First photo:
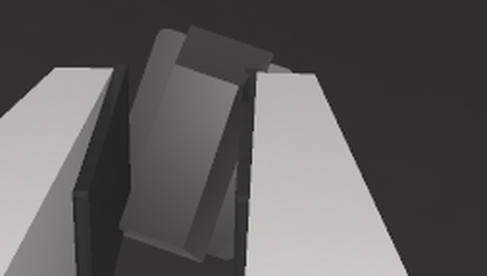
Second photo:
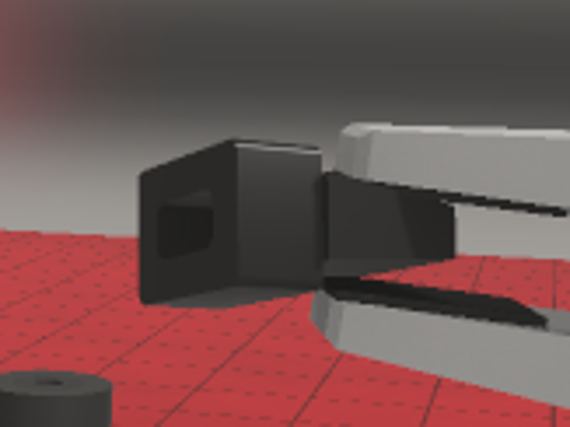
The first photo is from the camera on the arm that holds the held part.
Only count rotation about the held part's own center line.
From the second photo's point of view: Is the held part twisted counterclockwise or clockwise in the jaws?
counterclockwise
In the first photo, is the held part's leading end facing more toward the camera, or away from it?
away
